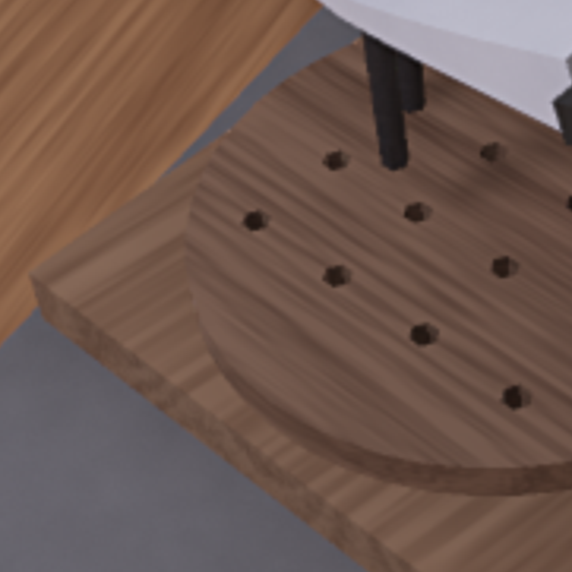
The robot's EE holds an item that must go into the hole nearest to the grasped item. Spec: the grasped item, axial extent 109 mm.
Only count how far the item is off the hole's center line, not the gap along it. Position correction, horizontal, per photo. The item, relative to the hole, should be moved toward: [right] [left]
Right
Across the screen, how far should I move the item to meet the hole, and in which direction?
5.0 mm to the right
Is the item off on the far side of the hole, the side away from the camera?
No
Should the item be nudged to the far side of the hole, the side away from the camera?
Yes
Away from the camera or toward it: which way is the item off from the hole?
toward
